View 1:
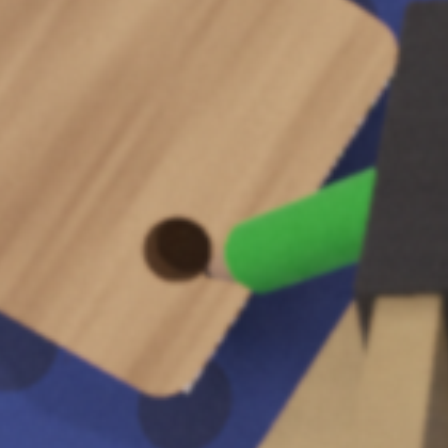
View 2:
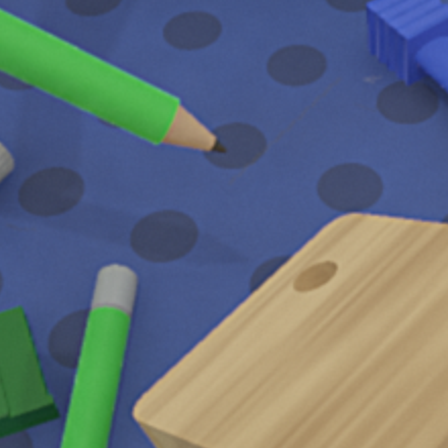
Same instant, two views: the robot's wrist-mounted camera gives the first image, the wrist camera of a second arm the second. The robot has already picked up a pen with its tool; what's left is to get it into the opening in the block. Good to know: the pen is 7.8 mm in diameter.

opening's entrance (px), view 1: (177, 250)
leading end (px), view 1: (207, 274)
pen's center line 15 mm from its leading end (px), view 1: (282, 246)
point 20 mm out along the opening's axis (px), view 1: (170, 256)
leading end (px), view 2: (226, 151)
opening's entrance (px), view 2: (315, 276)
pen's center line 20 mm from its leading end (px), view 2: (108, 93)
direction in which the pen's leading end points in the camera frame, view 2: [0.84, 0.38, 0.39]
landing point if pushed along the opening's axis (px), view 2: (296, 275)
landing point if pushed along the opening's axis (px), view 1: (212, 264)
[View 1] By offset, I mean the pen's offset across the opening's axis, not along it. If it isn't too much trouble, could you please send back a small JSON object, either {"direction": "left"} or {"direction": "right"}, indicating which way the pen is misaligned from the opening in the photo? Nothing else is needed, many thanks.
{"direction": "right"}
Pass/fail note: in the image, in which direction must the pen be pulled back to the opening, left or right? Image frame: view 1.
Left
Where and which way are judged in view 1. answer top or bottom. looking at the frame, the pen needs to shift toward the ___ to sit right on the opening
top
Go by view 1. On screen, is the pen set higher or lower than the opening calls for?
lower
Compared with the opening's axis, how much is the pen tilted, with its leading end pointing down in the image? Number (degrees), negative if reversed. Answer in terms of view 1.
13
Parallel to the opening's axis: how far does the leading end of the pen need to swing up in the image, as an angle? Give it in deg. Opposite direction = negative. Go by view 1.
13
